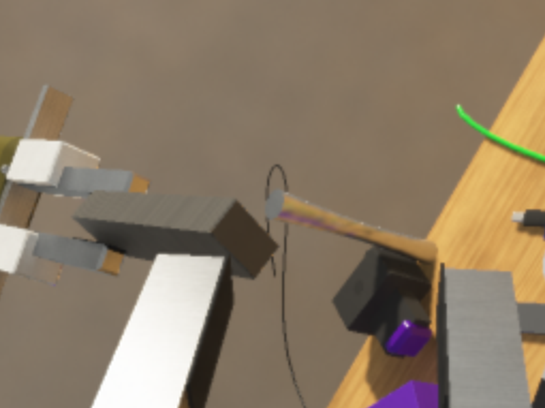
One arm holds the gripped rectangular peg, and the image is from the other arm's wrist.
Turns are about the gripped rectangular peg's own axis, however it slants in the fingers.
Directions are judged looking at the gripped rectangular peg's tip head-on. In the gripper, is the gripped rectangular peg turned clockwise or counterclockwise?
Clockwise
